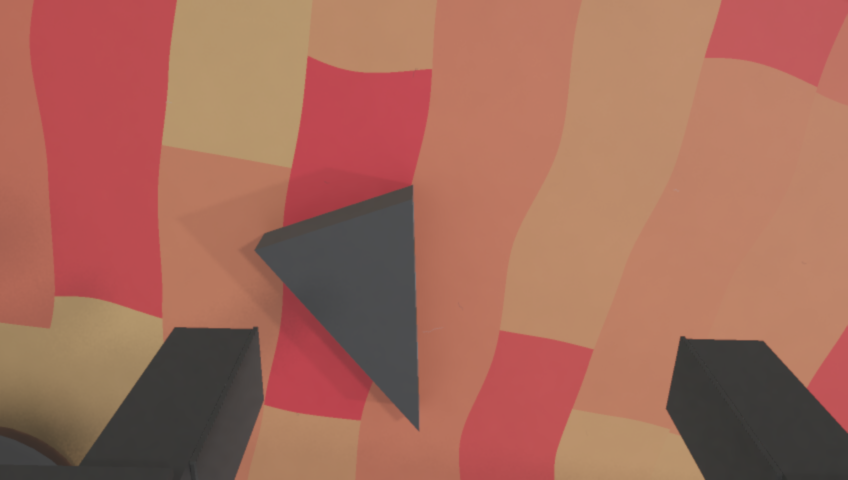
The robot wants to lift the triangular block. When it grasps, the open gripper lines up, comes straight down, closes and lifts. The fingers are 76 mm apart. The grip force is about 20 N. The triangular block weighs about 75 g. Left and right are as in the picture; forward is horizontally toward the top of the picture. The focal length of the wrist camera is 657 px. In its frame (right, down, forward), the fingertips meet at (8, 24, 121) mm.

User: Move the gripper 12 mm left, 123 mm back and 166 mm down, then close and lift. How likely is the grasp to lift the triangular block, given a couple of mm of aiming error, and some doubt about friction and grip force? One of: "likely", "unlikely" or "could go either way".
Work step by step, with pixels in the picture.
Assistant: Open fingertips: (337, 389) and (493, 392)
Their height above the table: 11 mm
Way in: clear.
The fingers overlap it by 9 mm from their tips.
Width at the pads: 18 mm
Once gripped, the pads press on it about 20° from head-on.
Weight: about 75 g
Center of mass: (365, 290), 56 mm horizontally from the middle of where it's gripped
The pads can hold that.
Answer: likely
